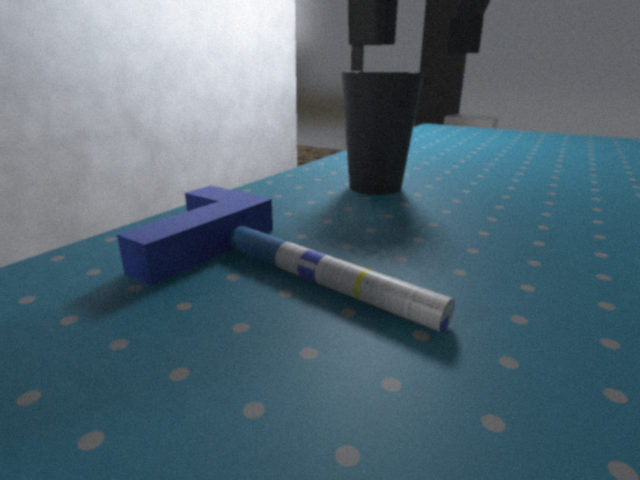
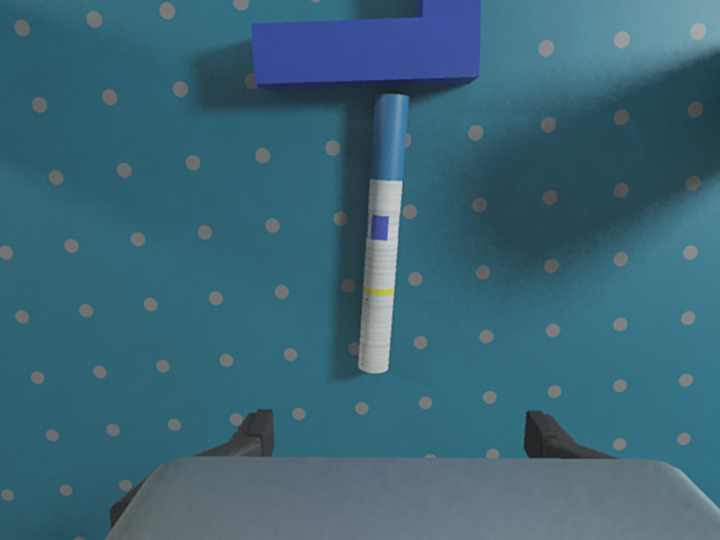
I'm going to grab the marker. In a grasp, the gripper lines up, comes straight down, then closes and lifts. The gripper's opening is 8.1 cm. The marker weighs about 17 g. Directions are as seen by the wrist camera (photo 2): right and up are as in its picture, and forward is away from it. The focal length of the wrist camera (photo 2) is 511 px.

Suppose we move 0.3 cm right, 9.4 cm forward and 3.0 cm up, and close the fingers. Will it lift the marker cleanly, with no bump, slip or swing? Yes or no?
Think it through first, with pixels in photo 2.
Open fingertips: [310, 312] and [470, 313]
Their height above the table: 1.8 cm
Way in: clear.
Between the pads: nothing. They close 0.2 cm short of it.
Answer: No

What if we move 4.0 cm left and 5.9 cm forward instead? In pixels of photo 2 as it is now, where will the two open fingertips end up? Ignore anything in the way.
[205, 386] and [389, 387]

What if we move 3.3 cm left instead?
[172, 428] and [421, 429]

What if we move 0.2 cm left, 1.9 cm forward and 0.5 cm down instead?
[276, 424] and [500, 425]

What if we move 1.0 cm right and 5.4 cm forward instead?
[317, 389] and [505, 389]

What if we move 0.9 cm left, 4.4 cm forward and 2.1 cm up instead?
[270, 344] and [468, 345]

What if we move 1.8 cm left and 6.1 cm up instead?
[219, 241] and [469, 241]

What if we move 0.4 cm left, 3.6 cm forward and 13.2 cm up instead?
[280, 67] and [485, 66]

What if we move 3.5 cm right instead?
[380, 428] and [631, 429]
